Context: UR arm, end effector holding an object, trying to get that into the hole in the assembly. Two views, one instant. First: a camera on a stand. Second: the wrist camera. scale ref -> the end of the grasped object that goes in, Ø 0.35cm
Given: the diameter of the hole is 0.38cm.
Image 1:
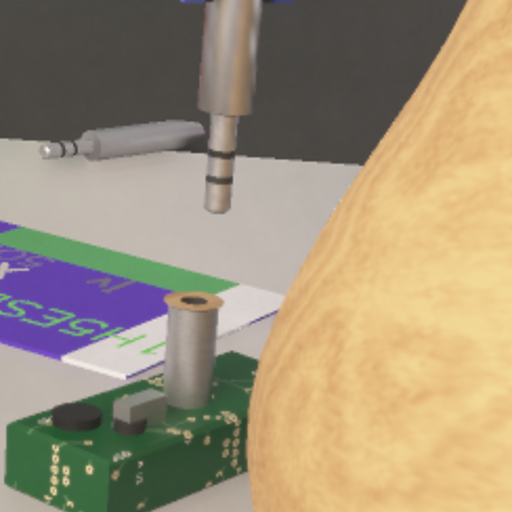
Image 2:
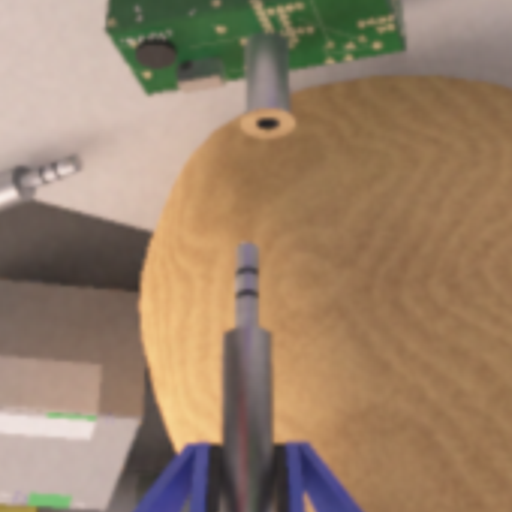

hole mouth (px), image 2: (267, 123)
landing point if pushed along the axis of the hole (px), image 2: (248, 154)
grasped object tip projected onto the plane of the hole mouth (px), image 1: (208, 323)
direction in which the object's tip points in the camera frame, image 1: [-0.13, 0.95, 0.29]
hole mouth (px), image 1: (194, 300)
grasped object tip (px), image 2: (247, 245)
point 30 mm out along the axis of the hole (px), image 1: (208, 92)

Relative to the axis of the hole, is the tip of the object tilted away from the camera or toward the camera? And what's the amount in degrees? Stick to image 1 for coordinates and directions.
0°
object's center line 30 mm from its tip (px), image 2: (247, 453)
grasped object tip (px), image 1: (216, 211)
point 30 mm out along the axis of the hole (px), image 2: (269, 310)

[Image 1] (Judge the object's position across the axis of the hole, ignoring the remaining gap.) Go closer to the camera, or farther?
Farther.

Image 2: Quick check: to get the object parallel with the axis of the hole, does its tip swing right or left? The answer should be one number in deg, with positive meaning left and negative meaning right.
0

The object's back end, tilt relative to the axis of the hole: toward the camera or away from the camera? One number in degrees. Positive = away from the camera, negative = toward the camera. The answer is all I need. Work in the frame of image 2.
0

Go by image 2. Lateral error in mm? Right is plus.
-3.1 mm

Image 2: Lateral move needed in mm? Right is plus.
3.1 mm
